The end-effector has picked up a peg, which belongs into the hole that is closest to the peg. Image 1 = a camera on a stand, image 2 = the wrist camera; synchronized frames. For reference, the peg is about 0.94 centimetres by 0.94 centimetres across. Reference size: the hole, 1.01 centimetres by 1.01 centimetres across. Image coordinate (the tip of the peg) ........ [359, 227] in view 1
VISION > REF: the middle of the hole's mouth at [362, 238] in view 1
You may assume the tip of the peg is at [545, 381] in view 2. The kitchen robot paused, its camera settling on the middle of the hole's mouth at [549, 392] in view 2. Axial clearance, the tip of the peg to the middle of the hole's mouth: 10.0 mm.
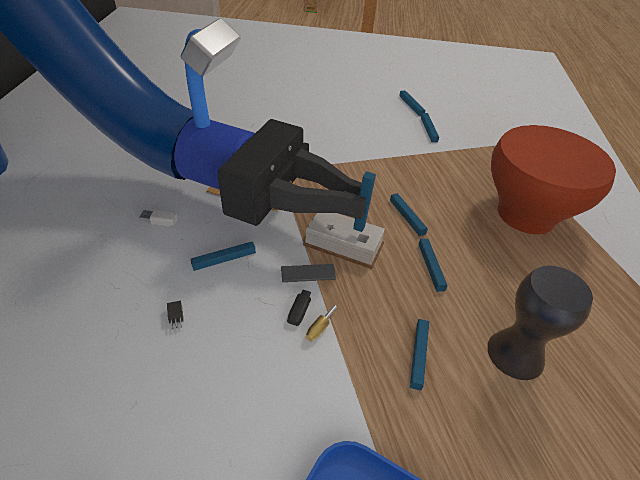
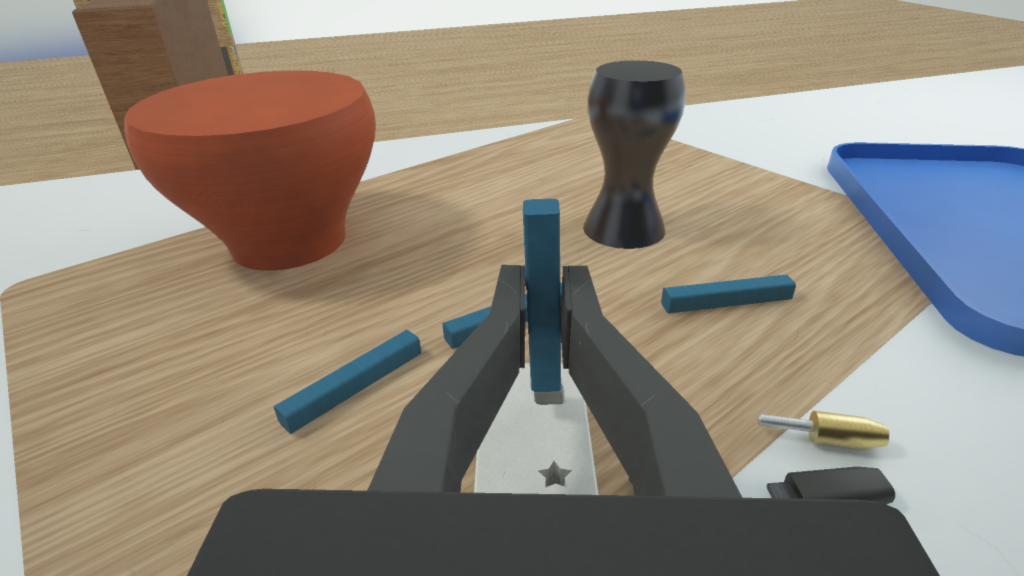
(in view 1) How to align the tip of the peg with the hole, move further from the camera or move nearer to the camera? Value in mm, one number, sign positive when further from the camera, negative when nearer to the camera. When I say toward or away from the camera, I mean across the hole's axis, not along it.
-3

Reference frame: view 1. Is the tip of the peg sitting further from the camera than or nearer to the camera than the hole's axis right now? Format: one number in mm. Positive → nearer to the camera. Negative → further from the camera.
-3

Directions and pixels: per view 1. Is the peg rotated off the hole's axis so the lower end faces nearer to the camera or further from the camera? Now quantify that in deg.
1° nearer
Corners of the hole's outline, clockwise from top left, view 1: [359, 233], [369, 236], [365, 243], [355, 239]
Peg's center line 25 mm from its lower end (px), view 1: [363, 207]
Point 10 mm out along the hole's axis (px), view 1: [363, 230]
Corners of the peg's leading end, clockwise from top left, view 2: [530, 371], [560, 371], [561, 391], [530, 392]
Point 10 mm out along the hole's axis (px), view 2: [549, 369]
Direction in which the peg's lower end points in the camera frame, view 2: [0.05, 0.84, 0.54]
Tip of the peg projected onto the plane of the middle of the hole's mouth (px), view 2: [545, 404]
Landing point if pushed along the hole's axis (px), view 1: [357, 235]

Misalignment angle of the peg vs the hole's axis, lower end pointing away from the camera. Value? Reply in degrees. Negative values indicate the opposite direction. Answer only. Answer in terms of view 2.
-1
